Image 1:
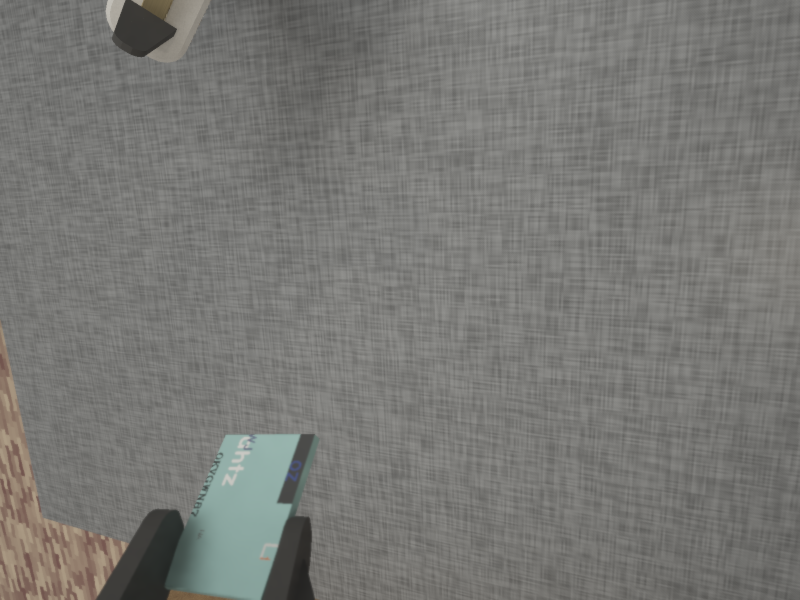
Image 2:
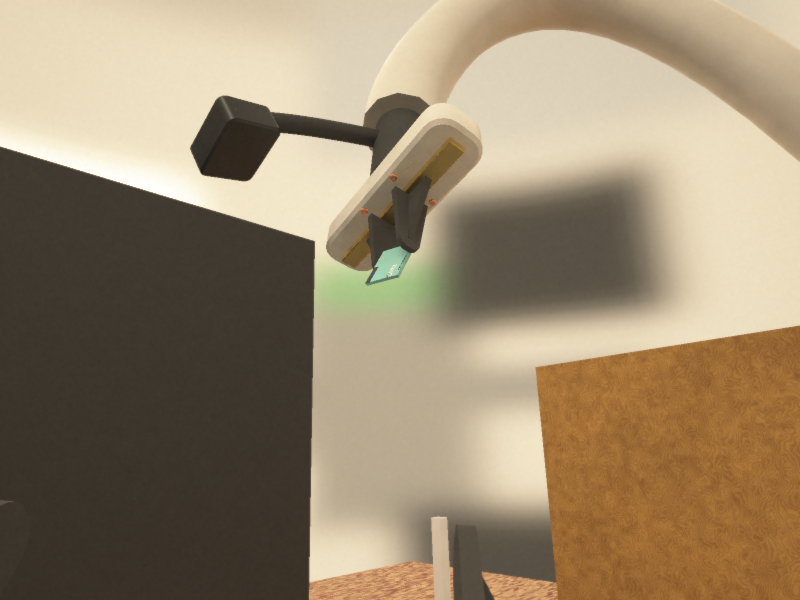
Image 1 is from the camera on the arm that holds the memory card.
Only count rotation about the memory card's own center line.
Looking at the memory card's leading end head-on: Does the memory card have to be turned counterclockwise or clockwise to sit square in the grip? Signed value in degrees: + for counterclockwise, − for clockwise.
22
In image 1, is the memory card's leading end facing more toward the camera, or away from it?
Away
